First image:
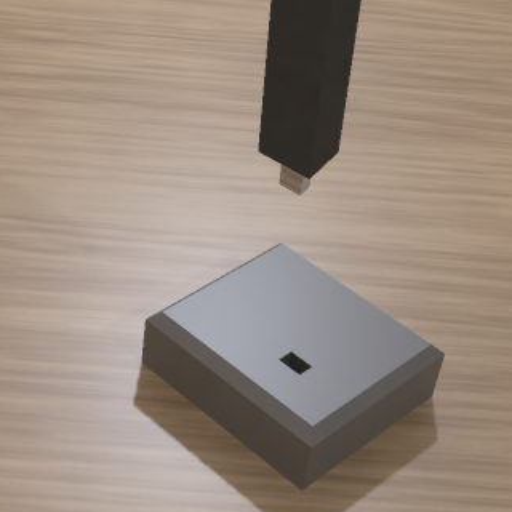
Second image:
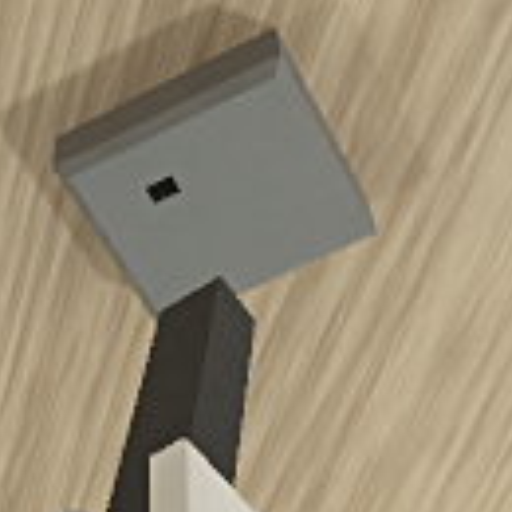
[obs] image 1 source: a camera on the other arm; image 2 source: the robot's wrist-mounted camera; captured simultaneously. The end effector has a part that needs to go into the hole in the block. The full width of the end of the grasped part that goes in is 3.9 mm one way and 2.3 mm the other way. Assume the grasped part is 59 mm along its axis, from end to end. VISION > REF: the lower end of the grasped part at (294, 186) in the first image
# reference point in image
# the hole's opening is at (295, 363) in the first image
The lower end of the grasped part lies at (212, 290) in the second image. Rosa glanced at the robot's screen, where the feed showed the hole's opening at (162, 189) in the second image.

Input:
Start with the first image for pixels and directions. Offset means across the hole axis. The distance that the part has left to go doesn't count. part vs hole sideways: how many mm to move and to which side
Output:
5 mm, right

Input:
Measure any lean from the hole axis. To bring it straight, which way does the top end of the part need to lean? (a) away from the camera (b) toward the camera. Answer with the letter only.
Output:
a

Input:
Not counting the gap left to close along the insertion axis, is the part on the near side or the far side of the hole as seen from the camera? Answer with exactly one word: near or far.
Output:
far
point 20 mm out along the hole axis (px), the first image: (314, 267)
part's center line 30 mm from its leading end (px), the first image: (313, 22)
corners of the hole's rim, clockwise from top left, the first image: (279, 359), (291, 352), (311, 366), (299, 374)
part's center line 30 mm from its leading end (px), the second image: (187, 419)
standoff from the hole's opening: 31 mm
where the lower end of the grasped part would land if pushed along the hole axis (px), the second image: (205, 173)
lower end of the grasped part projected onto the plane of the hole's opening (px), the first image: (267, 339)
